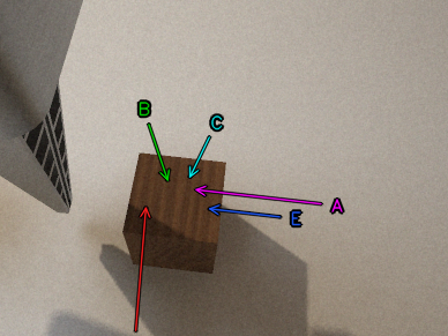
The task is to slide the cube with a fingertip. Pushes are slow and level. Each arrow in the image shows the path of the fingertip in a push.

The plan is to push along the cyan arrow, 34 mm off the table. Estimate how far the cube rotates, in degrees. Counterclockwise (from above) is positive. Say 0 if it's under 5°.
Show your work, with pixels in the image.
The push goes from [209, 136] to [190, 176].
In the image, it goes mostly down.
The center of mass is at [177, 215]. Projected to the push's height, it's at [176, 201].
The push's line passes through the center of mass.
Pushing down, through the center of mass, slides it with almost no turn.
Answer: 0
